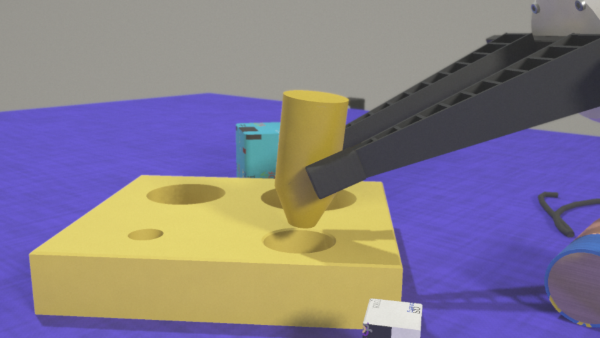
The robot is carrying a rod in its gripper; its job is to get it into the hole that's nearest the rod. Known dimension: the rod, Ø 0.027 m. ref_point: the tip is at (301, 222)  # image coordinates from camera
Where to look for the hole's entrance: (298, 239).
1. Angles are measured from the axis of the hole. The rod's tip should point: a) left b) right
b
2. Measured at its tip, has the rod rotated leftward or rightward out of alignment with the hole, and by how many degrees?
Leftward, 5°
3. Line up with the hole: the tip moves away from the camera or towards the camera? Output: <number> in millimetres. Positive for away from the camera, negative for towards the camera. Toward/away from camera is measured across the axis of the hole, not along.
-1.1
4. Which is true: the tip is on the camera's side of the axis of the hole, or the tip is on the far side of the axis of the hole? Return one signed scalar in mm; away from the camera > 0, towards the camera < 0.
1.1
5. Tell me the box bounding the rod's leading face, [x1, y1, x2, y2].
[287, 217, 315, 228]
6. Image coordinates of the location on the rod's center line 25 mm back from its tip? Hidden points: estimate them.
(308, 167)
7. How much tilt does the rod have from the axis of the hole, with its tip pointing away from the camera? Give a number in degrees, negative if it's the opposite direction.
3
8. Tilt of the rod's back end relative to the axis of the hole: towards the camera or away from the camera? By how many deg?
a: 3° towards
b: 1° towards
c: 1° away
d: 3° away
a
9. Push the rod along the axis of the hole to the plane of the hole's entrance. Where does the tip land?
(301, 239)
